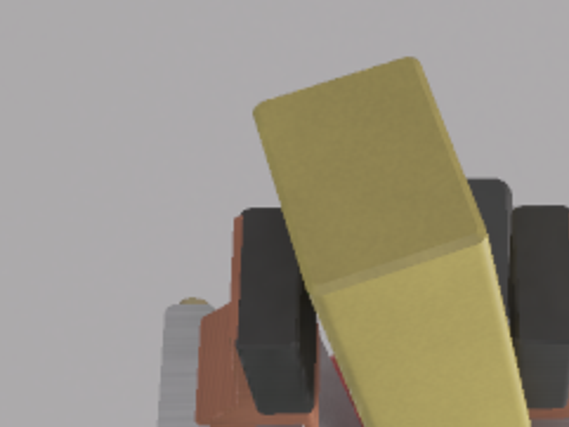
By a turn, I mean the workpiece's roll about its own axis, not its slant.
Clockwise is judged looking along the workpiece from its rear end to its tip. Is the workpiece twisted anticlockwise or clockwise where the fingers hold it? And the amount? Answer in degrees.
clockwise, 16°

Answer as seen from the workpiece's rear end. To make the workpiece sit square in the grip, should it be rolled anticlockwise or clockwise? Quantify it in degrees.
anticlockwise, 16°

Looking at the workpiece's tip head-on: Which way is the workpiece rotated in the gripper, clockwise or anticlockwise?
anticlockwise

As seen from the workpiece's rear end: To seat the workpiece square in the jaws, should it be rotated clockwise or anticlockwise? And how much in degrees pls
anticlockwise, 16°
